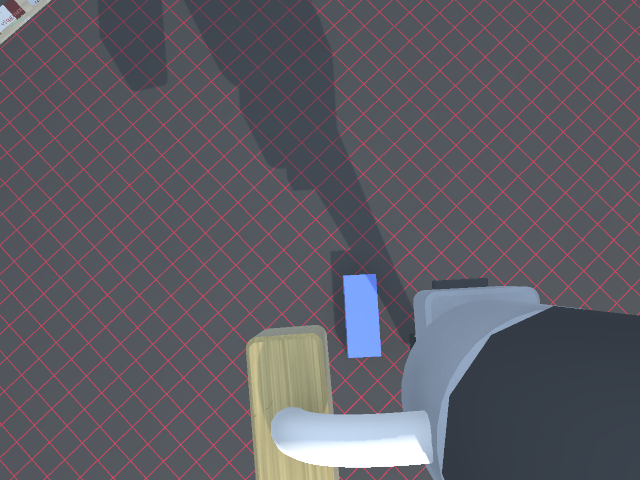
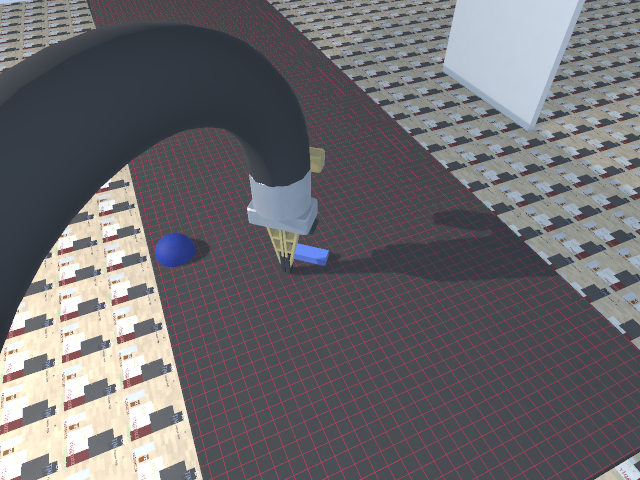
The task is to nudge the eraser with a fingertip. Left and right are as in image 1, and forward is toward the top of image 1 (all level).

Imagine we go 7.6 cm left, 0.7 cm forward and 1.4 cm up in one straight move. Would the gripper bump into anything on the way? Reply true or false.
true
